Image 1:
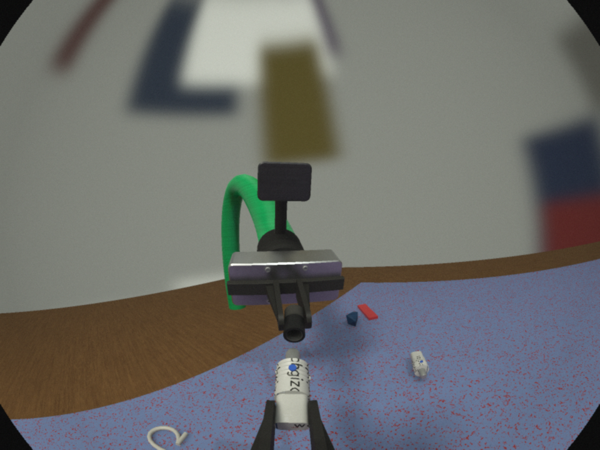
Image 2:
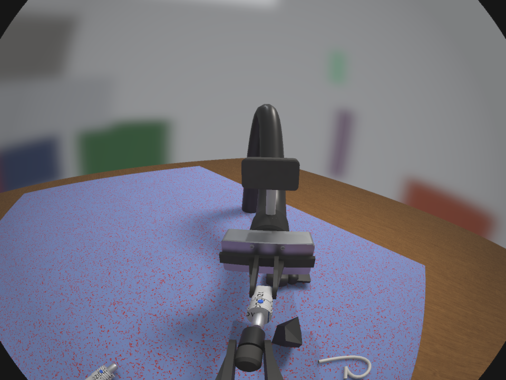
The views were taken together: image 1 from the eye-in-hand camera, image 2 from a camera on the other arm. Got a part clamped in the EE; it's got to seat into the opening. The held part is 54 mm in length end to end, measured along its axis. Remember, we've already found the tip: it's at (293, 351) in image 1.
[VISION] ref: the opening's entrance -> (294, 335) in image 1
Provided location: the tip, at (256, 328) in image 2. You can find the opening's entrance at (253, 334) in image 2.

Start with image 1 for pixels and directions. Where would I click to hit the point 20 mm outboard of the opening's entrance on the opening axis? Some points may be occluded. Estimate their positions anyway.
(294, 357)

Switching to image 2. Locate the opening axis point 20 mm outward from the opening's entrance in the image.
(257, 316)

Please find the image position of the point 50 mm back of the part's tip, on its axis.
(263, 293)

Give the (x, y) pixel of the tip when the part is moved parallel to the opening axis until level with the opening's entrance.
(254, 338)

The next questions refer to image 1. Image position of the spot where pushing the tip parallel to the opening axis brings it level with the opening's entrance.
(293, 339)

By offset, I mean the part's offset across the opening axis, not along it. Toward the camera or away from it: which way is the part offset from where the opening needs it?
Away

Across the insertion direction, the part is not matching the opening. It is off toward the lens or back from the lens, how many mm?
Back from the lens, 4 mm.
